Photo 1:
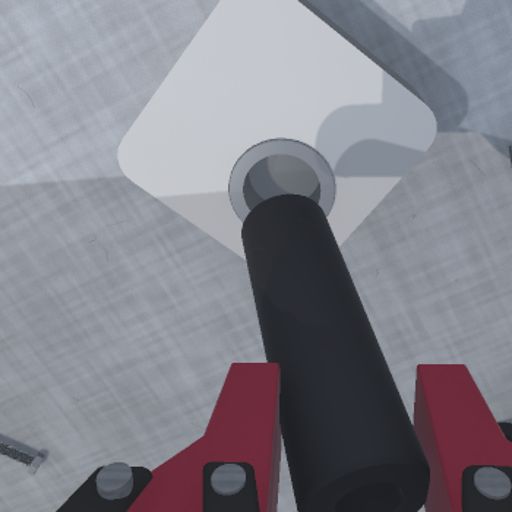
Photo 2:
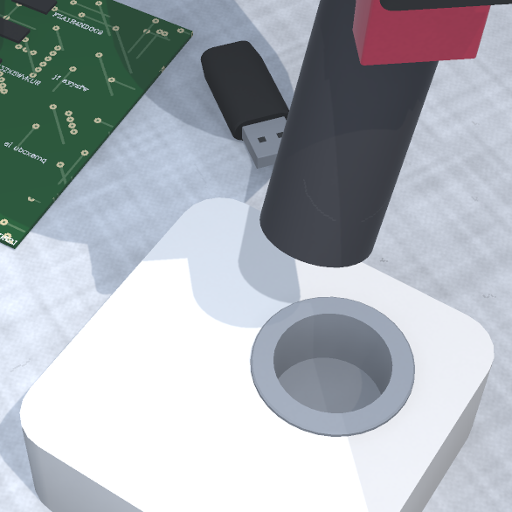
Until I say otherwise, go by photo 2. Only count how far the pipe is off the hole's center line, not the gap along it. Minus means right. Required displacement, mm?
-6.3 mm

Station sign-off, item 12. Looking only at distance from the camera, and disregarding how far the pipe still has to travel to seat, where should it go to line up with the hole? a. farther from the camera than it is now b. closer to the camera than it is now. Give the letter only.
b

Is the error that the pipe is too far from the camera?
Yes

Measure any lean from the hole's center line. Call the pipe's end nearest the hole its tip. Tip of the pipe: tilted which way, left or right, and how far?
9° to the left

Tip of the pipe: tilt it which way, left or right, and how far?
9° to the right

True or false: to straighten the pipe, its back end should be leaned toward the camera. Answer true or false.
true

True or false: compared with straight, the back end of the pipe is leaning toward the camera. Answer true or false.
false
